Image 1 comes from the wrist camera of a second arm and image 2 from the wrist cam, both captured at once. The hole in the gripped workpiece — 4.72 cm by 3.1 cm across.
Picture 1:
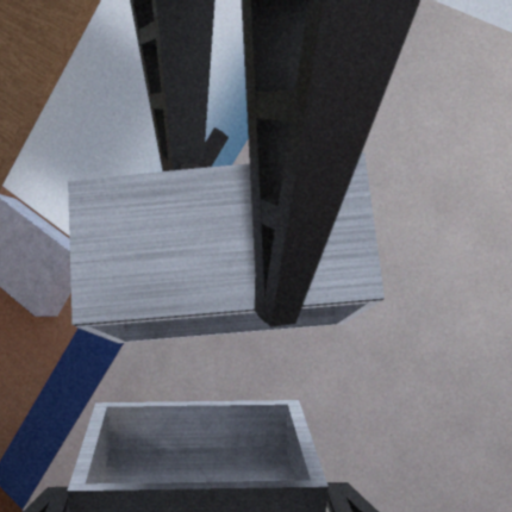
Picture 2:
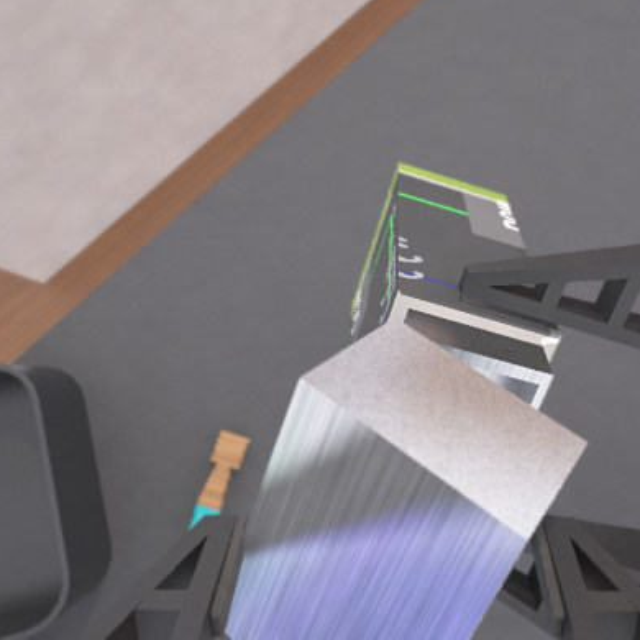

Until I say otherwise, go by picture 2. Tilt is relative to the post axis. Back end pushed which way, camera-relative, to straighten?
Away from the camera.
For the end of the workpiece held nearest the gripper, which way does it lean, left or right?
left
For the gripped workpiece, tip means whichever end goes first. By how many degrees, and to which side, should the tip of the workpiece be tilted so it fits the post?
29° to the left
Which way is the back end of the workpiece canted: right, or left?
It's canted left.
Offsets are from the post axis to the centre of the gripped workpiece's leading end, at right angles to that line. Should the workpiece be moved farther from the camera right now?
Yes
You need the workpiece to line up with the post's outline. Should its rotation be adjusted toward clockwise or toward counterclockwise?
It should be adjusted toward counterclockwise.
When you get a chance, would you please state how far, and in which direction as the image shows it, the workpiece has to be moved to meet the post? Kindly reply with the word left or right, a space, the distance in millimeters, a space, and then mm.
right 3.1 mm
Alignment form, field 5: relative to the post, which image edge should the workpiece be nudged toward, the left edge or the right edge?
Right edge
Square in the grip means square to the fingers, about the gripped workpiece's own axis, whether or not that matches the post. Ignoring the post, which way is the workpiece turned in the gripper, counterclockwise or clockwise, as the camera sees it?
It's turned clockwise in the gripper.
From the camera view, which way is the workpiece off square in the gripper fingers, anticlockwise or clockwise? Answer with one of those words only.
clockwise
